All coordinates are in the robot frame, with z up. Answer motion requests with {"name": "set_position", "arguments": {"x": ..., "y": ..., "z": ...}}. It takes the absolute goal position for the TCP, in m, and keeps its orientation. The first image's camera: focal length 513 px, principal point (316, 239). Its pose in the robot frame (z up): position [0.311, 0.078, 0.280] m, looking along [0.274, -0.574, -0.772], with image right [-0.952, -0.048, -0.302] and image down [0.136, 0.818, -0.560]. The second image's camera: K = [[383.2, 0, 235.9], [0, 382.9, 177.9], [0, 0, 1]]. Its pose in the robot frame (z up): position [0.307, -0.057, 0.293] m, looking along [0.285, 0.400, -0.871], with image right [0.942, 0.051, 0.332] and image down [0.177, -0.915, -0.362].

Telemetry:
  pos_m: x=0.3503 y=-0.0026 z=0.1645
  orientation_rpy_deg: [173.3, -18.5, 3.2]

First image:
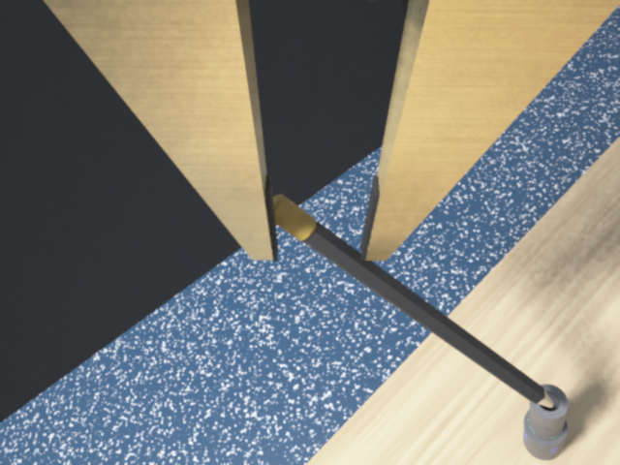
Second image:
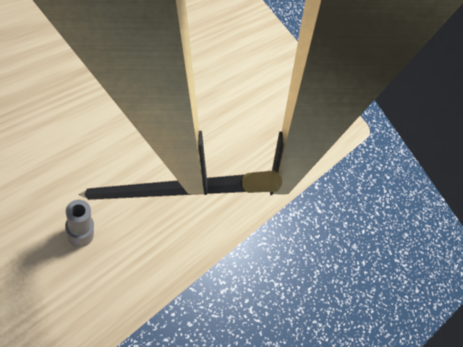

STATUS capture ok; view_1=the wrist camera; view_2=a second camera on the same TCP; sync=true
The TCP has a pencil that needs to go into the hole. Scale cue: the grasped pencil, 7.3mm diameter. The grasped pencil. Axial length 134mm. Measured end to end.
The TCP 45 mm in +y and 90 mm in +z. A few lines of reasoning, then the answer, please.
Now at x=0.3503 y=-0.0026 z=0.1645
Move by x=0.0000 y=0.0450 z=0.0900
x: 0.3503 + 0.0000 = 0.3503
y: -0.0026 + 0.0450 = 0.0424
z: 0.1645 + 0.0900 = 0.2545
=> {"name": "set_position", "arguments": {"x": 0.3503, "y": 0.0424, "z": 0.2545}}
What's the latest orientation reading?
[173.3, -18.5, 3.2]
